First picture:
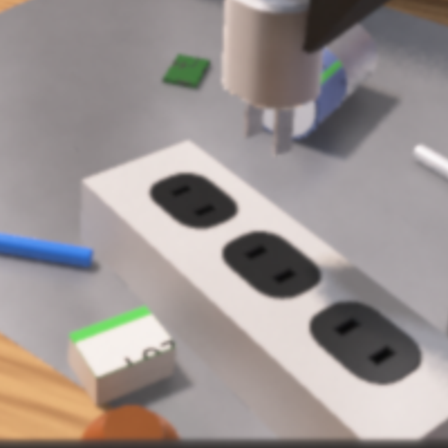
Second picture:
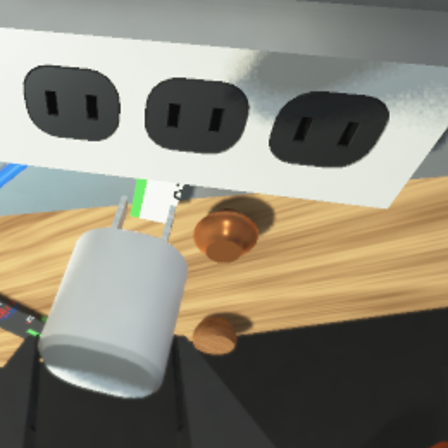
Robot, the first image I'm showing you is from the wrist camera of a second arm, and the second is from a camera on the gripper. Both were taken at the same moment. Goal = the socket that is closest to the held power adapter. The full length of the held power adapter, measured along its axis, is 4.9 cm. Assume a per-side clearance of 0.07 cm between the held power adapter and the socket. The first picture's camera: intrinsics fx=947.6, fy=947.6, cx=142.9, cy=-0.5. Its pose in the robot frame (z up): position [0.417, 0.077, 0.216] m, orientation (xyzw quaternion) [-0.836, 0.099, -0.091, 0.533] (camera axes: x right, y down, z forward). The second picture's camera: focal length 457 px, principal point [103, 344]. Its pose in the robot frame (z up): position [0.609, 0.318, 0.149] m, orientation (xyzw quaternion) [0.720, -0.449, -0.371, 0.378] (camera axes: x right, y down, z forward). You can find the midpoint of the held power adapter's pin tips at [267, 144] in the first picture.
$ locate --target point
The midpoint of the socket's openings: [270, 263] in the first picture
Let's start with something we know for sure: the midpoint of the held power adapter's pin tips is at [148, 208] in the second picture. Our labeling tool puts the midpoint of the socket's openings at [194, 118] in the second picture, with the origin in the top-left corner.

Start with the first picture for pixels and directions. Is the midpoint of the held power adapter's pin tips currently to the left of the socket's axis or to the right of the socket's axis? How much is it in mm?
Left, 5.5 mm

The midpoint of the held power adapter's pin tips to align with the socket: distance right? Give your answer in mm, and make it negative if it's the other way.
5.5

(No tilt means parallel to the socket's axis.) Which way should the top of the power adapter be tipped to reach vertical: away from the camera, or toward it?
toward

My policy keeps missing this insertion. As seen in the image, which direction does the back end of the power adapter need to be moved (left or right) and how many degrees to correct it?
Right, 2.9 degrees

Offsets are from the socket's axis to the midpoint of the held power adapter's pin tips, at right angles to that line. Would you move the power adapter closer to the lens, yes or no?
Yes

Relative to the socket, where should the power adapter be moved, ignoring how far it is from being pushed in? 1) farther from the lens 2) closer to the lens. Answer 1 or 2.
2
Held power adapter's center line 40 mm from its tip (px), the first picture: [274, 18]
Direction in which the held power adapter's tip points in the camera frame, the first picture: [-0.01, 0.93, 0.36]
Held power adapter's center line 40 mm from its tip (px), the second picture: [108, 338]
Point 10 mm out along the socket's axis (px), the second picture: [191, 141]
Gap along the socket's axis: 38.0 mm
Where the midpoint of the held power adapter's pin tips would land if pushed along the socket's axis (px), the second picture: [167, 113]
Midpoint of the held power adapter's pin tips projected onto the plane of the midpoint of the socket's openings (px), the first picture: [254, 247]
